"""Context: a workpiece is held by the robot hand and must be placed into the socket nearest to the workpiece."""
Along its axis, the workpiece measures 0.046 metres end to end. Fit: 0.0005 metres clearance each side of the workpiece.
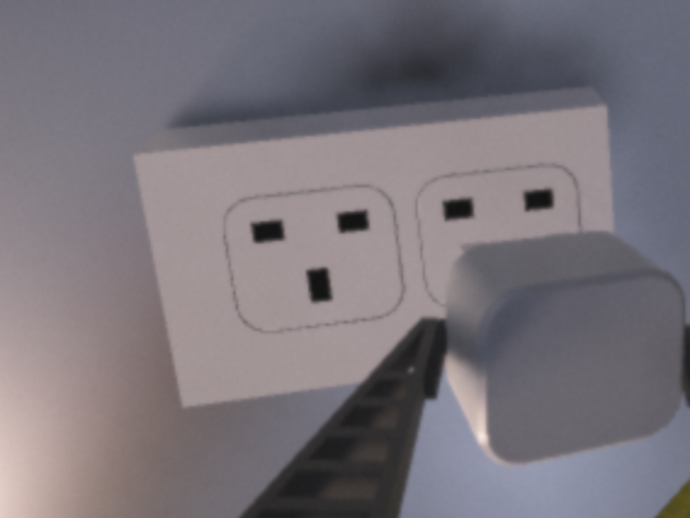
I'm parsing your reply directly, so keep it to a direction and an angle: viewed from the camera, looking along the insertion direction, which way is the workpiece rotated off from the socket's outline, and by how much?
clockwise 6°

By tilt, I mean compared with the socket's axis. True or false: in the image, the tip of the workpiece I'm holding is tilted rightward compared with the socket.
False

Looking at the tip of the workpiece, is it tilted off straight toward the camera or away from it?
Away

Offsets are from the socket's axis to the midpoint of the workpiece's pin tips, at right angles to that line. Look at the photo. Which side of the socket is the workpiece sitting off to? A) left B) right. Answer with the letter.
B

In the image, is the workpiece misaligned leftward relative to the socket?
No

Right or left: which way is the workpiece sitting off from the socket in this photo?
right
